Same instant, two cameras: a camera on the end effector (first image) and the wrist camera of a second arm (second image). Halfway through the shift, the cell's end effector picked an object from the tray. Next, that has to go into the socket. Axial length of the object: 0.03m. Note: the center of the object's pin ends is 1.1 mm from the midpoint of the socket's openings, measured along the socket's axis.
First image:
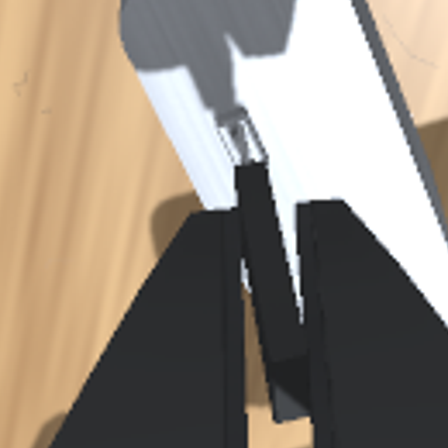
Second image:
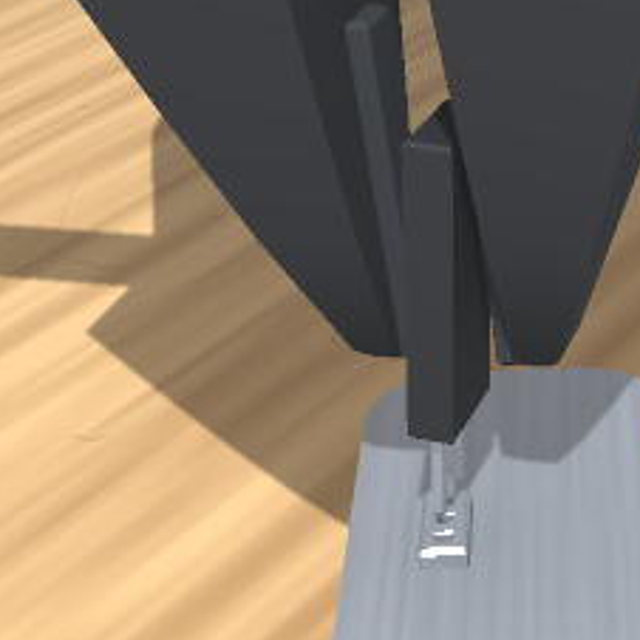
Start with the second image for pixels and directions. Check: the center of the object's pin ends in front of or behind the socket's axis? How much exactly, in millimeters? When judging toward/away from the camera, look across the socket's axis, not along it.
behind, 1.8 mm
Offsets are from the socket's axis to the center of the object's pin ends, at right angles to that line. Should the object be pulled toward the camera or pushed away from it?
pulled
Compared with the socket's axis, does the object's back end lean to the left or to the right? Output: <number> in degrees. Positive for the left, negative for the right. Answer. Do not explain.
-5
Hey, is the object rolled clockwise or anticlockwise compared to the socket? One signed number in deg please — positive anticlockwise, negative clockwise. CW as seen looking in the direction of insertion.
-17
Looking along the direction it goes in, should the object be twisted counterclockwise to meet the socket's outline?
Yes.
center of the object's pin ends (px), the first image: (241, 143)
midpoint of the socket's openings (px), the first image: (242, 148)
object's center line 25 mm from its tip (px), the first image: (281, 342)
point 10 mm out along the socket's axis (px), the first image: (249, 221)
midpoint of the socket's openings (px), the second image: (444, 518)
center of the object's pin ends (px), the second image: (449, 492)
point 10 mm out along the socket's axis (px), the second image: (431, 405)
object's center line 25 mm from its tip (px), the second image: (448, 188)
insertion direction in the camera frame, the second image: [0.02, 0.79, 0.61]
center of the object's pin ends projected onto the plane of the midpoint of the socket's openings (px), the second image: (451, 504)
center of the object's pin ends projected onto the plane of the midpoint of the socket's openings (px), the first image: (240, 136)
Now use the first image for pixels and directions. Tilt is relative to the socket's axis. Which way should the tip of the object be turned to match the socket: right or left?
Right
